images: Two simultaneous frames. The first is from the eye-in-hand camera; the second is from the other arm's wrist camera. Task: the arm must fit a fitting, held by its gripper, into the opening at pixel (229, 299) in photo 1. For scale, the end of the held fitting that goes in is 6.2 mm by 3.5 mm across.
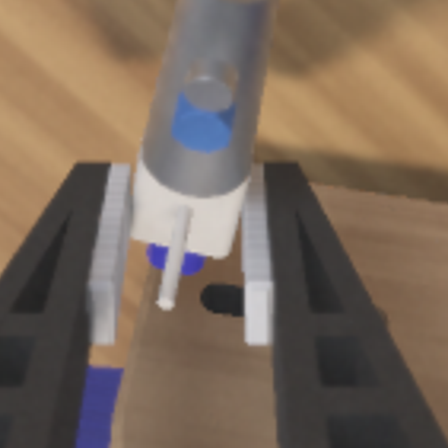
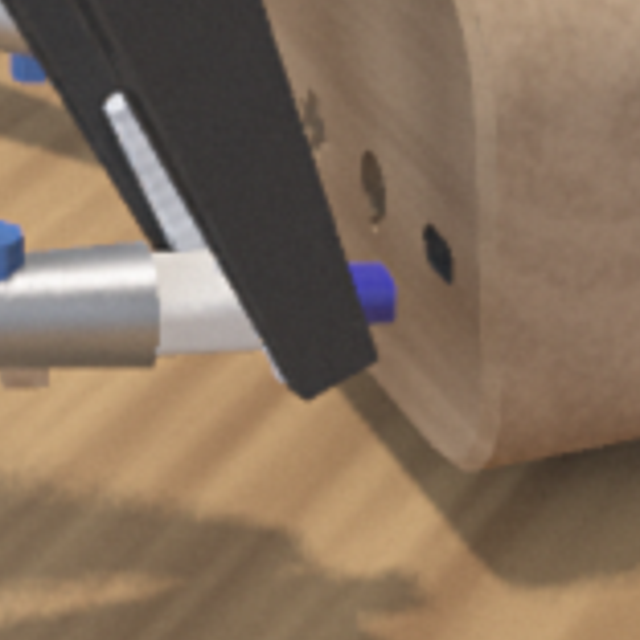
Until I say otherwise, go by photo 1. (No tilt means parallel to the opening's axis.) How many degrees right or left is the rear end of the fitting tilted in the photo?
5° right.
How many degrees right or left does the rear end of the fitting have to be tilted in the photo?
5° left.
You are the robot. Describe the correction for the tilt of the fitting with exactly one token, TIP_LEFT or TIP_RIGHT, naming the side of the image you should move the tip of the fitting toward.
TIP_RIGHT
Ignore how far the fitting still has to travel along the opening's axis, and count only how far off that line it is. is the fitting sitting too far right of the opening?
no
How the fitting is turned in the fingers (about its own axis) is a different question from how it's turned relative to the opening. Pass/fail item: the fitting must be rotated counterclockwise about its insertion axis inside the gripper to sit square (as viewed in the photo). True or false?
True
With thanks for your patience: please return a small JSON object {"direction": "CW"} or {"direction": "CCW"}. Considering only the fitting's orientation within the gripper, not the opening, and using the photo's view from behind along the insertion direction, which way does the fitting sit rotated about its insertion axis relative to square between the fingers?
{"direction": "CW"}
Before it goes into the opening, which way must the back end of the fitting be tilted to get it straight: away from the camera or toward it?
The back end must be tilted 6° away from the camera.
